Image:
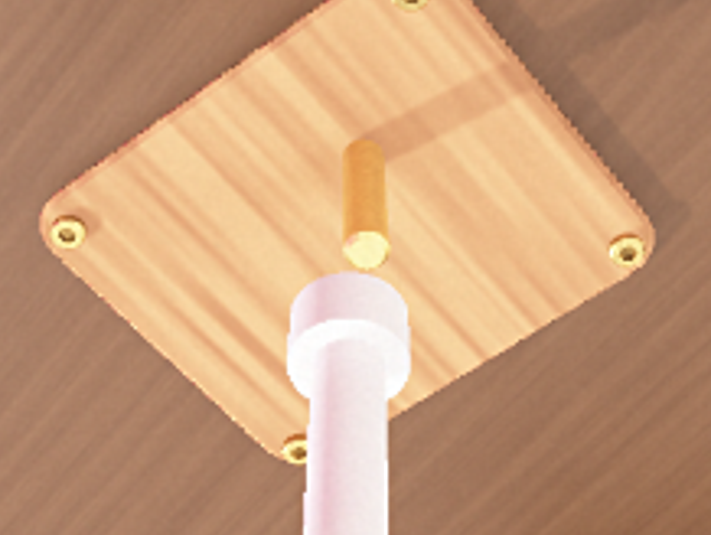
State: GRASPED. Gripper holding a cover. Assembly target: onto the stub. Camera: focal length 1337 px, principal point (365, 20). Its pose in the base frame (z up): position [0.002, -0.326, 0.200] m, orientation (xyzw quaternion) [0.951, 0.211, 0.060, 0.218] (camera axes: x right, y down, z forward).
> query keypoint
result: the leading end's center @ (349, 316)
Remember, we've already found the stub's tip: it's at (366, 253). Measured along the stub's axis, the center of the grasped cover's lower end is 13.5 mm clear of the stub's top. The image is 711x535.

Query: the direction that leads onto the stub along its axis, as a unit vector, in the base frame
[0.00, 0.00, -1.00]

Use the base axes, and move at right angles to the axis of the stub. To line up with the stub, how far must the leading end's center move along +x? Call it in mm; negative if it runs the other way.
+2.4

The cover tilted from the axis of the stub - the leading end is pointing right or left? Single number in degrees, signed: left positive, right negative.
-1

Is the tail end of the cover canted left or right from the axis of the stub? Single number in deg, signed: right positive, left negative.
-1

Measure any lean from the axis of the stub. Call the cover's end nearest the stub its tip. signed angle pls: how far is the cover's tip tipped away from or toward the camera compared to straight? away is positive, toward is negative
-3°

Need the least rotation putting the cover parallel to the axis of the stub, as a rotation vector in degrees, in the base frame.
[-4, 0, 0]

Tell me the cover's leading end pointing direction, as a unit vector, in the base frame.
[-0.01, 0.06, -1.00]
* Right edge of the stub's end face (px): (384, 253)
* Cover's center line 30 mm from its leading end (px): (346, 511)
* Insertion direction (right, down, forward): [-0.02, -0.44, 0.90]
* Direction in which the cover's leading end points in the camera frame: [0.00, -0.49, 0.87]
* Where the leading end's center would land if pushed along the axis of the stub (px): (348, 251)
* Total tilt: 4°
